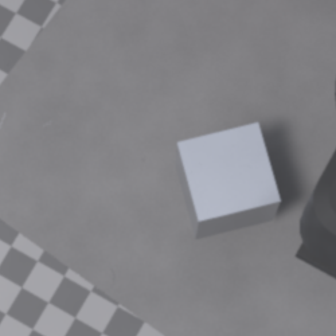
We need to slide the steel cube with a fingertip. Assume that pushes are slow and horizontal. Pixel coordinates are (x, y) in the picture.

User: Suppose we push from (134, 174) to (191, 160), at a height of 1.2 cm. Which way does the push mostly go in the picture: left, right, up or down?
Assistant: right

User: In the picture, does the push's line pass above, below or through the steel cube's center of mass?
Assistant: Above it

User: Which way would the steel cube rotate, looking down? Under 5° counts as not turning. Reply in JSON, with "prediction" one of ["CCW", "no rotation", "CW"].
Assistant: {"prediction": "CW"}
